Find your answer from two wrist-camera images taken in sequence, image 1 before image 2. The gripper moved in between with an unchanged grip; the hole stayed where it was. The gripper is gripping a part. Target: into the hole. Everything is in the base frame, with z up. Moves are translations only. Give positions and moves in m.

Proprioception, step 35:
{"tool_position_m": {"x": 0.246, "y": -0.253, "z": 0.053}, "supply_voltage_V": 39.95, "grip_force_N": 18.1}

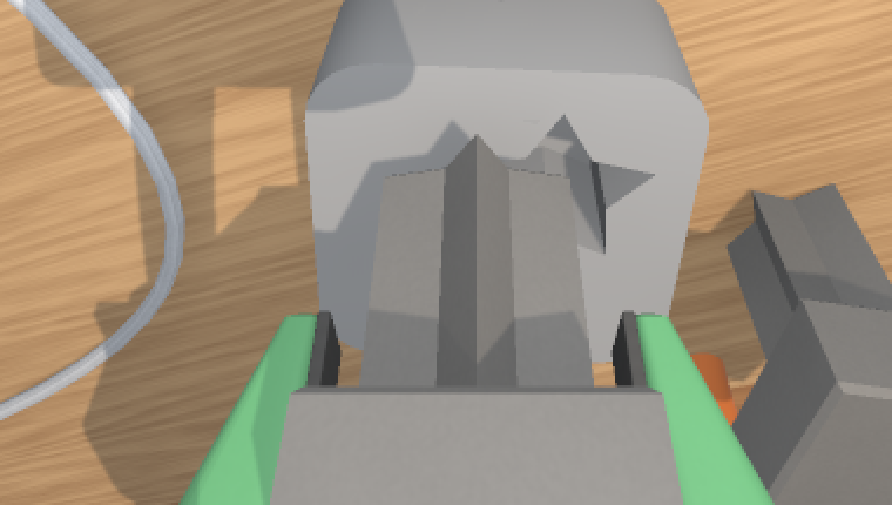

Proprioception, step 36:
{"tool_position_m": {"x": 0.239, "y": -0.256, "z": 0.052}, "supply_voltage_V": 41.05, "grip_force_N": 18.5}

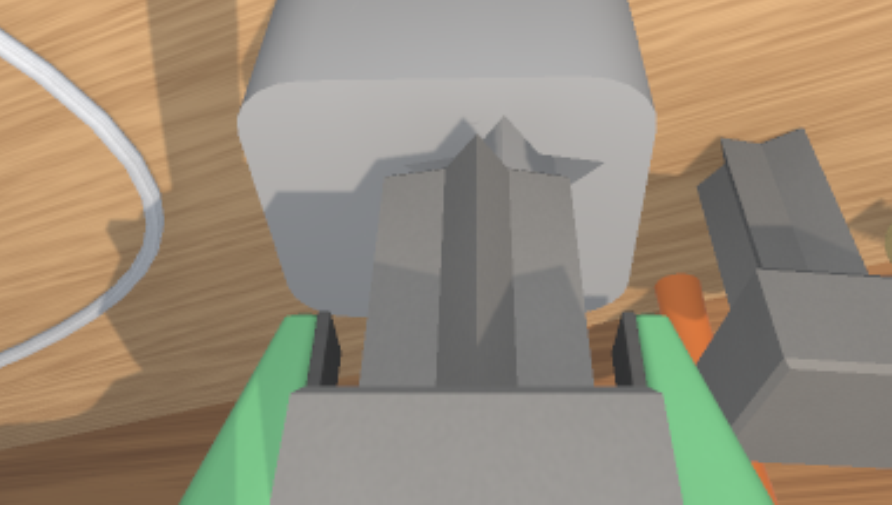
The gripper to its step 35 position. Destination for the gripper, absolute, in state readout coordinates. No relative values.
{"x": 0.246, "y": -0.253, "z": 0.053}
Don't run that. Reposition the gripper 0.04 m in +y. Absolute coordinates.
{"x": 0.239, "y": -0.216, "z": 0.052}
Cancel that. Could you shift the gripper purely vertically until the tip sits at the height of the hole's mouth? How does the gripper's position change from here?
{"x": 0.000, "y": 0.000, "z": -0.005}
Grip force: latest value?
18.5 N
